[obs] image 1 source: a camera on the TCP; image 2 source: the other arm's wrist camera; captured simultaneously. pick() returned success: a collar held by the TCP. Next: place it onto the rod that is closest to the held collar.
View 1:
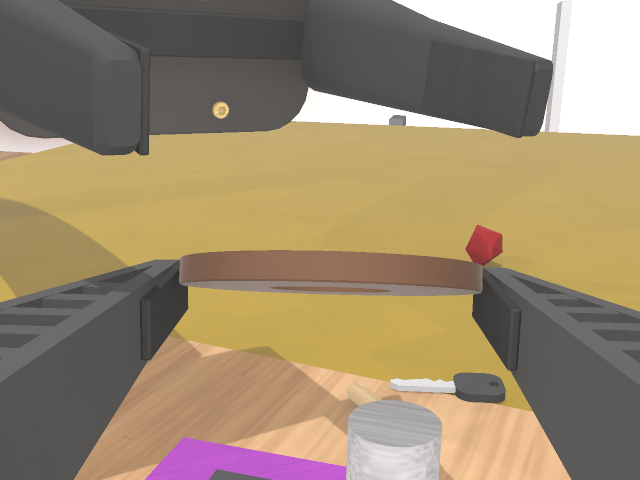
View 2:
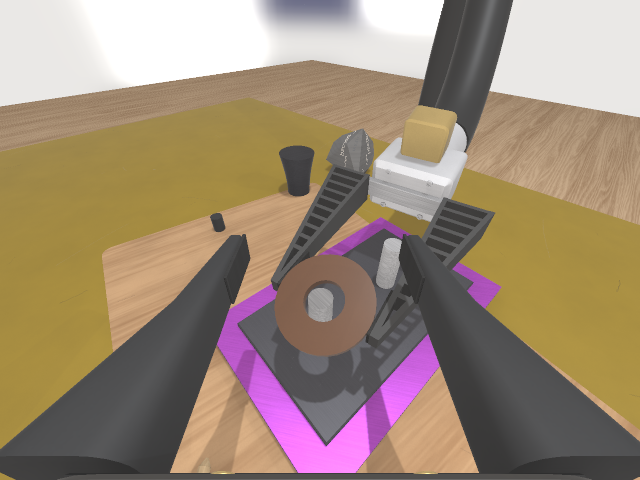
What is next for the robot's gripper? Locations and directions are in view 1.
Tilt the collar's top 21.3° toward the viewer, pivoting on its lower end. Shift the collar 0.0132 m to the right and 0.0135 m toward the viewer. Then guide it straight on.
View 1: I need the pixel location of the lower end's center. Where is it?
(330, 289)
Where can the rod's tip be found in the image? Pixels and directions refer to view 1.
(394, 422)
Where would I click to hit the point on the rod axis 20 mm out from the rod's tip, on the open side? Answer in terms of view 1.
(400, 320)
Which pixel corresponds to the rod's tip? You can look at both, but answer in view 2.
(320, 297)
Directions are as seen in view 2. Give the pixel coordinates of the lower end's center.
(325, 302)
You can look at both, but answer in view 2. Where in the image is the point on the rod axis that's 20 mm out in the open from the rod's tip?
(320, 278)
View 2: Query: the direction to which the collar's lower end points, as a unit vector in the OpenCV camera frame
[0.18, 0.49, 0.85]
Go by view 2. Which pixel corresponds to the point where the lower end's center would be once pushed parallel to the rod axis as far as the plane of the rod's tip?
(324, 322)
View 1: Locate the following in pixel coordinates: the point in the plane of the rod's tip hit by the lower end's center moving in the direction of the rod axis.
(327, 385)
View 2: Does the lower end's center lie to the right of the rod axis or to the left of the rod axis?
Right
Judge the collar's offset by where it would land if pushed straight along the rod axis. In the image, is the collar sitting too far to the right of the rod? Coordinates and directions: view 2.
Yes
